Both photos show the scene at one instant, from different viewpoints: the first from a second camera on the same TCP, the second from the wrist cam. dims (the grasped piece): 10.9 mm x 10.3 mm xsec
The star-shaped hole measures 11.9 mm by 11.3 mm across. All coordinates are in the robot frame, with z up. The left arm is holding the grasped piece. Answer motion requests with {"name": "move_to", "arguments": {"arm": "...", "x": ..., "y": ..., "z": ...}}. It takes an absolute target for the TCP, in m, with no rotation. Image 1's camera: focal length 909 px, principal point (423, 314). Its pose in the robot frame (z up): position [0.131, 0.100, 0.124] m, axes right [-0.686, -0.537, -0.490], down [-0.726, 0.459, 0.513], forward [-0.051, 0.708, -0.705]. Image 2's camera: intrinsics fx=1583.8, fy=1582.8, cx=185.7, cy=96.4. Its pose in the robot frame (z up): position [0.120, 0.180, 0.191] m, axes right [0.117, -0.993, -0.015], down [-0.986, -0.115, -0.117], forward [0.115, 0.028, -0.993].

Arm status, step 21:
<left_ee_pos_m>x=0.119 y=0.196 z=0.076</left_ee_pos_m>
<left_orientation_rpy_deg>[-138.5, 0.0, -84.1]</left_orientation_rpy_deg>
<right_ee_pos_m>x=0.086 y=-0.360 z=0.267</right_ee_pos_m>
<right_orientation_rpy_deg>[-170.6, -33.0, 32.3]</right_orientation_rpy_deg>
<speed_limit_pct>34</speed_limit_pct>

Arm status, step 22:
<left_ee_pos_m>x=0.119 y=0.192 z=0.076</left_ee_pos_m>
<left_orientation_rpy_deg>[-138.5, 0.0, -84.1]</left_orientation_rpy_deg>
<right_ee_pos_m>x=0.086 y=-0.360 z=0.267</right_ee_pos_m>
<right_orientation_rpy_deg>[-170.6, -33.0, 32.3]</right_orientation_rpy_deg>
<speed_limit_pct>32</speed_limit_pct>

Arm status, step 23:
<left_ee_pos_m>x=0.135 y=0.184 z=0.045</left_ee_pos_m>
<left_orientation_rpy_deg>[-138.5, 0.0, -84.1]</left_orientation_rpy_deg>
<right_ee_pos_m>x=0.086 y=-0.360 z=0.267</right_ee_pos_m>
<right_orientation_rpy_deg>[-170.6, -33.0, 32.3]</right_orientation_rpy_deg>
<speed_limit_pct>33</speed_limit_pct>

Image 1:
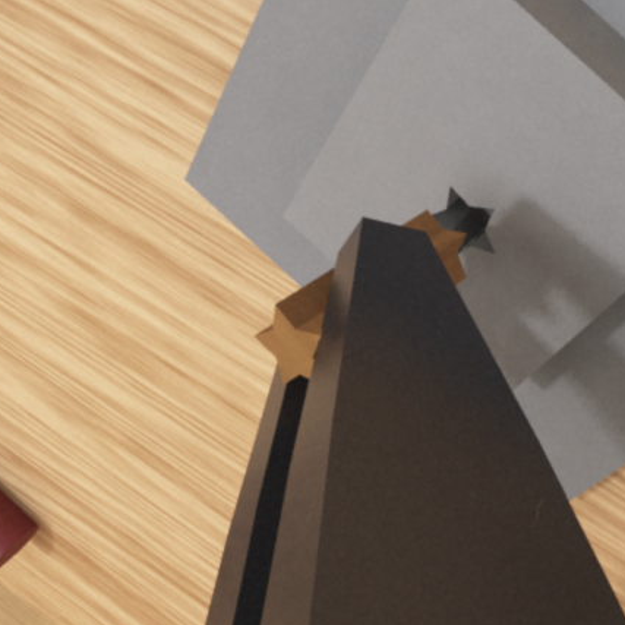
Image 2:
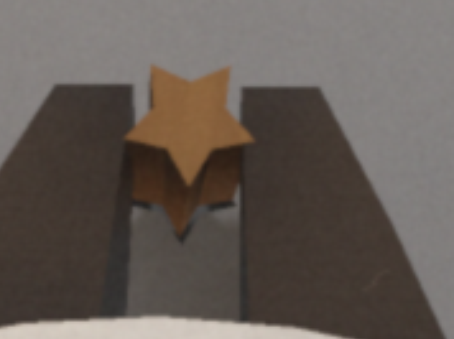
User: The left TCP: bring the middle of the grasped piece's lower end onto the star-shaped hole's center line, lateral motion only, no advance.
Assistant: {"name": "move_to", "arguments": {"arm": "left", "x": 0.135, "y": 0.184, "z": 0.045}}
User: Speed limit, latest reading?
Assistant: 33%
